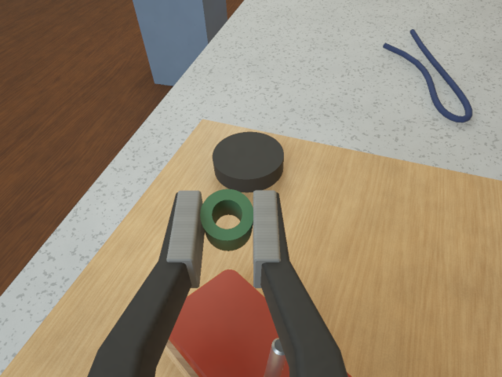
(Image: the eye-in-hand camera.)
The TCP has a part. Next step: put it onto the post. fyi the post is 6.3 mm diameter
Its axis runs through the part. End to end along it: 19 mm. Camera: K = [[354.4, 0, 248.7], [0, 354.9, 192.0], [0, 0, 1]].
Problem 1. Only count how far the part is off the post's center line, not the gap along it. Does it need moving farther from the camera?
No.
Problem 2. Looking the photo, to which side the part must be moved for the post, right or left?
Right
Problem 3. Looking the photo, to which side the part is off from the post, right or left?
Left
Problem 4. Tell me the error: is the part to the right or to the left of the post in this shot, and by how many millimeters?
To the left, 26 millimeters
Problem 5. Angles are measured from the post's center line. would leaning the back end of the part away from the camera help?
yes
